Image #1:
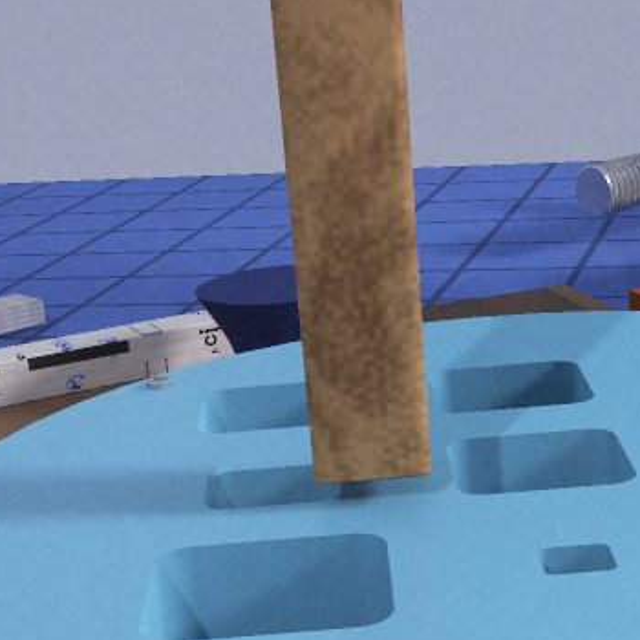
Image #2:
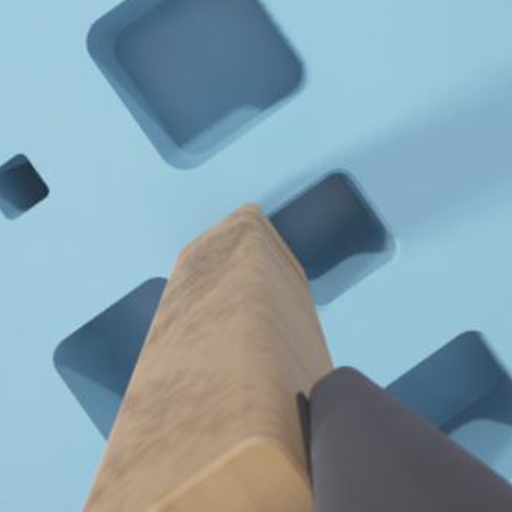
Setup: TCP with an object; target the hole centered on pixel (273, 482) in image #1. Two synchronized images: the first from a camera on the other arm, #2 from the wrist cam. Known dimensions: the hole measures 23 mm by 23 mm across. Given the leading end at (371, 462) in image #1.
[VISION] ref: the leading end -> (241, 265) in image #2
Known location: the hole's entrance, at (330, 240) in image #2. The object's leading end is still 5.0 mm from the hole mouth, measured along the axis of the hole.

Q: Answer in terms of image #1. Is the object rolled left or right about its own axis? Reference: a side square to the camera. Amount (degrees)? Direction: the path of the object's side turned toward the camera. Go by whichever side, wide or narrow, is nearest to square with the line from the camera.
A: Right, 1°

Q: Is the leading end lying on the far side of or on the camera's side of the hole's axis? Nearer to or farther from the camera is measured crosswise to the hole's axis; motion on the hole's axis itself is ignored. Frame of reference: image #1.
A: Camera's side

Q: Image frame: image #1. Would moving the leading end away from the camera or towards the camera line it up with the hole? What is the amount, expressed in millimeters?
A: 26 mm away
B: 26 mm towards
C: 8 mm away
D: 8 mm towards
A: C

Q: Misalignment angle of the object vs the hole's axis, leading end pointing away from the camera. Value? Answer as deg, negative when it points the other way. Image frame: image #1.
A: 0

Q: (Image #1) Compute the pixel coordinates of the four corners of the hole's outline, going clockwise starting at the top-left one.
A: (214, 467), (334, 457), (336, 498), (208, 509)

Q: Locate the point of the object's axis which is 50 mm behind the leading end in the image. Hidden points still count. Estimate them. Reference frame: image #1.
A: (349, 180)

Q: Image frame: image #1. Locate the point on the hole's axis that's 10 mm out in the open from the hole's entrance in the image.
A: (268, 431)

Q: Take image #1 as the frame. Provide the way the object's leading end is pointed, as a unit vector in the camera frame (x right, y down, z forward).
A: [0.08, 0.91, 0.40]

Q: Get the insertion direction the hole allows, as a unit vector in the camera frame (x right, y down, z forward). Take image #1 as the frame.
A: [0.08, 0.91, 0.40]

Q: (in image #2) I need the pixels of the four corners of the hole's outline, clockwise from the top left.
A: (256, 227), (342, 166), (403, 252), (317, 313)

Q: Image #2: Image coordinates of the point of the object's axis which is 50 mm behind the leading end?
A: (240, 346)

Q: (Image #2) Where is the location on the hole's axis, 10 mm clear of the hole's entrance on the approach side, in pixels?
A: (335, 250)

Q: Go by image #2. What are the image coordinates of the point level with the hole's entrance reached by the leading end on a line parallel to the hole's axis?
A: (241, 259)

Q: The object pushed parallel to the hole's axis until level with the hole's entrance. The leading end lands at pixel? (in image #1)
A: (373, 488)
